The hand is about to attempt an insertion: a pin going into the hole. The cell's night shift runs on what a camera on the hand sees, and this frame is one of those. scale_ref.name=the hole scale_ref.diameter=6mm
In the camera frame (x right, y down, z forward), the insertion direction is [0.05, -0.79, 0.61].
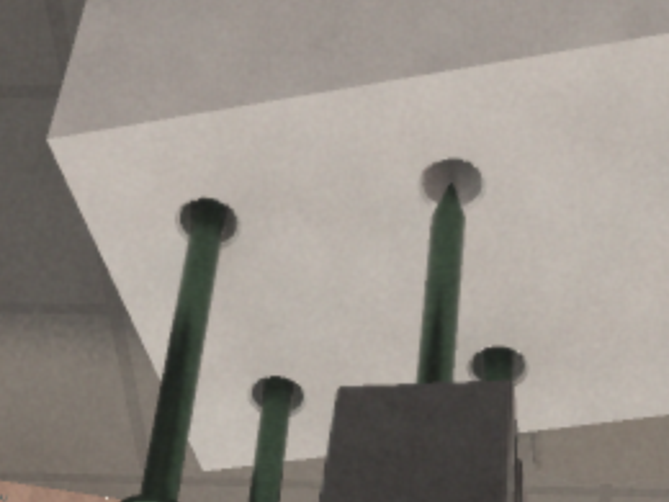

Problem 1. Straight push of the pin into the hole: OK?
No. Tilt the pin's tail end 2 deg toward the viewer, pivoting on its tip. Then push it straight in.
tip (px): (451, 185)
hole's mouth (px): (452, 185)
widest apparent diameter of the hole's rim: 60 px
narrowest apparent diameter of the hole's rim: 48 px
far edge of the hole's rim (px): (451, 209)
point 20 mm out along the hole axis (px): (446, 323)

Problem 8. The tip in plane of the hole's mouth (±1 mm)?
yes
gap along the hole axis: 0.0 cm
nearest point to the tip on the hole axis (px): (452, 187)
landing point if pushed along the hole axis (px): (451, 183)
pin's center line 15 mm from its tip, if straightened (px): (446, 286)
